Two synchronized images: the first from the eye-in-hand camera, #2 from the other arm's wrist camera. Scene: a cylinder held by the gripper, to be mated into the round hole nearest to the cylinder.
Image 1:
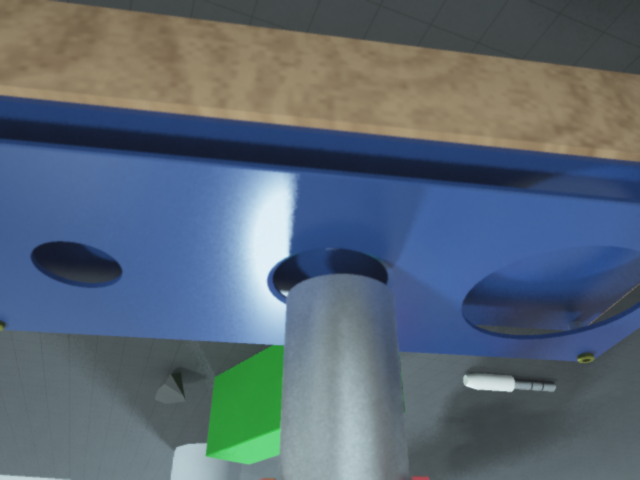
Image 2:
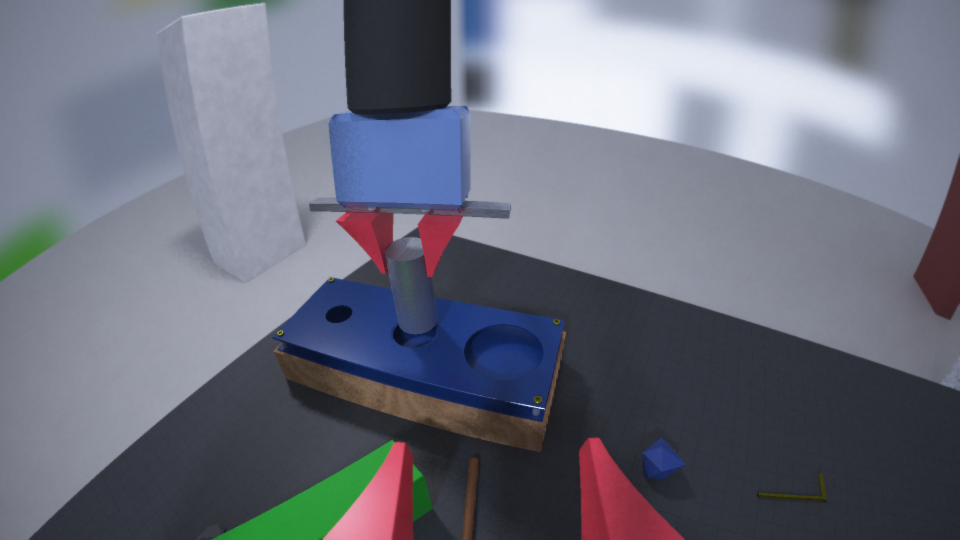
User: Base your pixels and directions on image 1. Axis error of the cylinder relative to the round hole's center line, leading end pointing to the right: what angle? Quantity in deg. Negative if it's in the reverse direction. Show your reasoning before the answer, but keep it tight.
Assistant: Leading end at (340, 301)
30 mm back along its center line: (342, 415)
If it were straight, that would be at (343, 414)
The difference has a component of 1.3 px to the left
At about 4.27 px/mm, that's 1.3 / 4.27 = 0.3 mm
Its tail end leans asin(0.3 / 30) = 1° that way, so its leading end points to the right
Answer: 1
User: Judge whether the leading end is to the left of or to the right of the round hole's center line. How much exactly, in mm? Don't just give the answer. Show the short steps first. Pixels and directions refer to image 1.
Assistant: Leading end at (340, 301), round hole at (330, 283)
Gap along the axis ≈ 7.8 mm
Pushed straight in, it lands at (339, 276)
Its miss has a component of 9.2 px to the right
Scale that way ≈ 3.59 px/mm
Offset = 9.2 / 3.59 = 2.6 mm
Answer: Right, 2.6 mm
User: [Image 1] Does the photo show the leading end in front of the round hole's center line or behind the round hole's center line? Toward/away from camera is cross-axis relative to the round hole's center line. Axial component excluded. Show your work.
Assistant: Image 1: leading end at (340, 301), round hole at (330, 283)
Image 2: leading end at (417, 320), round hole at (414, 331)
Let g be the gap along the axis, d the offset away from image 1's camera, and s the offset to the right in image 1
s ≈ 2.6 mm
In image 1 it looks 4.8 mm out along the axis: 0.86 g + 0.51 d - 0.01 s = 4.8
In image 2 it looks 7.6 mm out along the axis: 0.75 g - 0.63 d - 0.22 s = 7.6
Solving: g = 7.8 mm, d = -3.7 mm
Answer: In front
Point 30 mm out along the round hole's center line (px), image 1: (332, 387)
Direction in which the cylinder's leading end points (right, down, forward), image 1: [0.00, -0.83, 0.56]
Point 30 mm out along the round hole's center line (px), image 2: (409, 299)
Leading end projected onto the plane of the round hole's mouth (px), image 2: (418, 328)
